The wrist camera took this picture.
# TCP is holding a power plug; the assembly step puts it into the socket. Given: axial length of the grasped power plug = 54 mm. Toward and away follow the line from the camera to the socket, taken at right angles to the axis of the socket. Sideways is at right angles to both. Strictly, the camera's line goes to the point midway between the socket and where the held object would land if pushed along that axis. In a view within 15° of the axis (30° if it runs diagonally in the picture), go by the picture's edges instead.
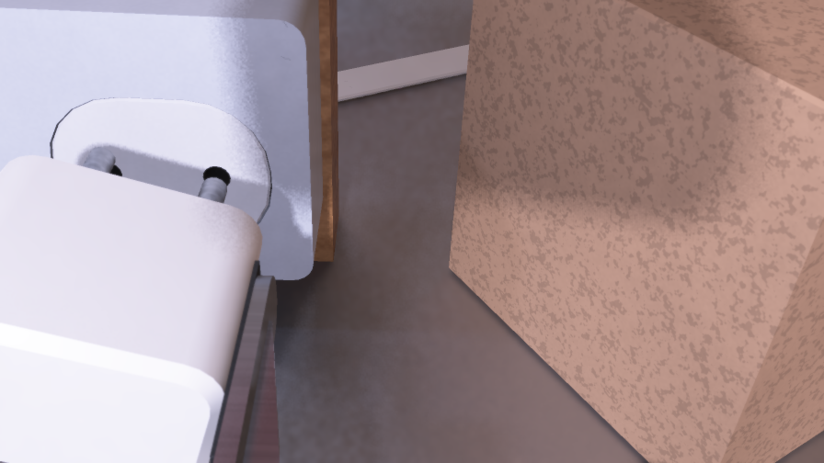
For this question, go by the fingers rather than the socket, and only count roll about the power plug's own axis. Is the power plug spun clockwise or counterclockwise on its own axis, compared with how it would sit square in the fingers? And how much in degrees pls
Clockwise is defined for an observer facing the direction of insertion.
clockwise, 16.1°

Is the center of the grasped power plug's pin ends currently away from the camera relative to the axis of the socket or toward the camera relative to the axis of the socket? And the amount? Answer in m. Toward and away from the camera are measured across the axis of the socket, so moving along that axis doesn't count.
toward, 0.0034 m

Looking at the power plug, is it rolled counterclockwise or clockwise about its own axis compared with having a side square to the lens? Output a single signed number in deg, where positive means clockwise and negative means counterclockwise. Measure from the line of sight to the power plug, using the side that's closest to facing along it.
-9.1

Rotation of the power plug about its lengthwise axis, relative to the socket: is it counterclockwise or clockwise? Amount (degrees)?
clockwise, 16.1°

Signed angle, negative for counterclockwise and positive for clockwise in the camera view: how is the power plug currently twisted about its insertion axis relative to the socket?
16.1°

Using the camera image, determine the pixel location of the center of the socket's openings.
[162, 175]

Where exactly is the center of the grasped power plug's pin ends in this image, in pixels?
[159, 171]

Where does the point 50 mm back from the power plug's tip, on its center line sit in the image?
[66, 395]

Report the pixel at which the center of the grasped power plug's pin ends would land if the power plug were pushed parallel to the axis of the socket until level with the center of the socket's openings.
[164, 159]

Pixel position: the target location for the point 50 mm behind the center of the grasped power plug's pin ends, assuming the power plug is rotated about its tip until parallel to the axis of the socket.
[66, 395]
